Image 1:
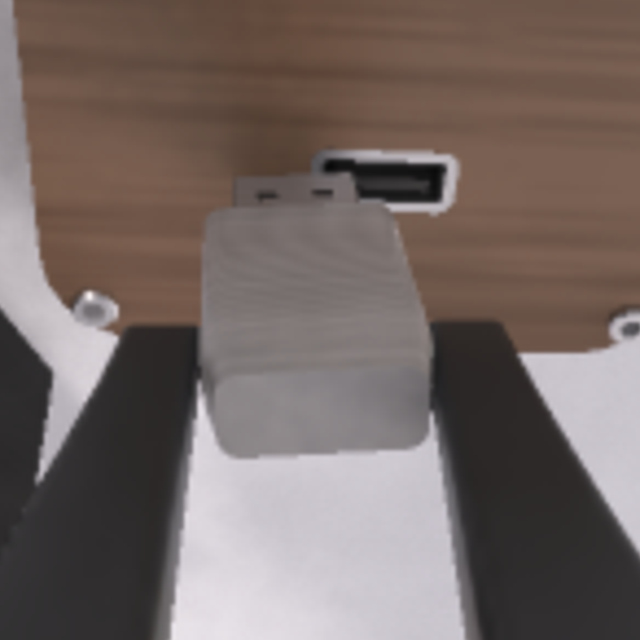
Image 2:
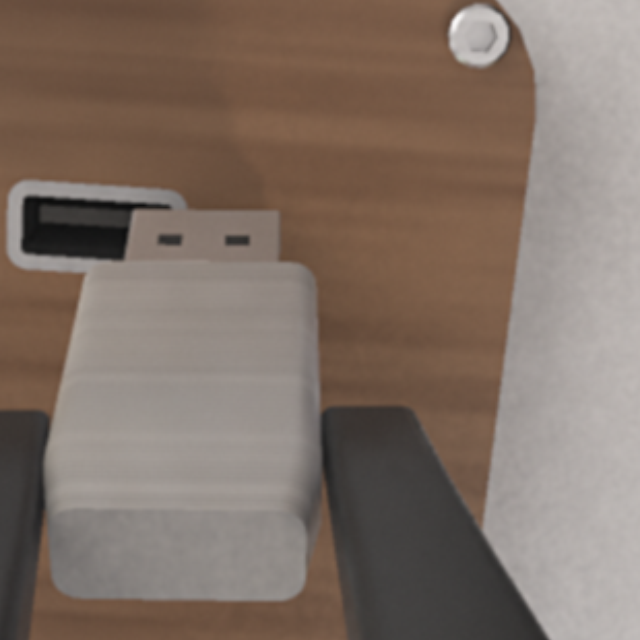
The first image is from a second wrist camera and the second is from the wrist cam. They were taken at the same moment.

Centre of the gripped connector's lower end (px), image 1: x=292, y=195
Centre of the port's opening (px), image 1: x=383, y=181
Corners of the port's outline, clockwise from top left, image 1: x=323, y=158, x=447, y=163, x=441, y=203, x=320, y=199
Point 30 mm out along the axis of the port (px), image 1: x=405, y=394
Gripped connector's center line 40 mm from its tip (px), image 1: x=320, y=391
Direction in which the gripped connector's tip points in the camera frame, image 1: [-0.08, -0.48, 0.88]
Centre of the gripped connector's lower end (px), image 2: x=207, y=233
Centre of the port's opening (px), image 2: x=96, y=229
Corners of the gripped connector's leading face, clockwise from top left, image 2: x=133, y=208, x=280, y=209, x=280, y=258, x=135, y=258
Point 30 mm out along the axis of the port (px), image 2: x=65, y=306
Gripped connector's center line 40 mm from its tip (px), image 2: x=180, y=523
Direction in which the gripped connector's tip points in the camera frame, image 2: [0.04, -0.57, 0.82]
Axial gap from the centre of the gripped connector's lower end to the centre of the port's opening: 2.1 mm
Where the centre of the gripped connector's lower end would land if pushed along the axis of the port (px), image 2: x=207, y=229
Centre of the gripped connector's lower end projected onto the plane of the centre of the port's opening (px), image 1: x=292, y=182

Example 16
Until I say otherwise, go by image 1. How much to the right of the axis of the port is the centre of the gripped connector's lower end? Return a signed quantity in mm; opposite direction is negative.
-9.2

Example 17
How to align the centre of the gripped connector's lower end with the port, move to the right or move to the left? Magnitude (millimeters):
Right, 9.2 mm

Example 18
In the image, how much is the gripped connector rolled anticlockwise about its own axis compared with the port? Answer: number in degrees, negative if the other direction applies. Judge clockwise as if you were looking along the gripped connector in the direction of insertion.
+4

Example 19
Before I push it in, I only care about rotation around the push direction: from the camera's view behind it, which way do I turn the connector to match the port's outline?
Clockwise

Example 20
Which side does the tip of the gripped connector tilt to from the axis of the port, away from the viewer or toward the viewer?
Away
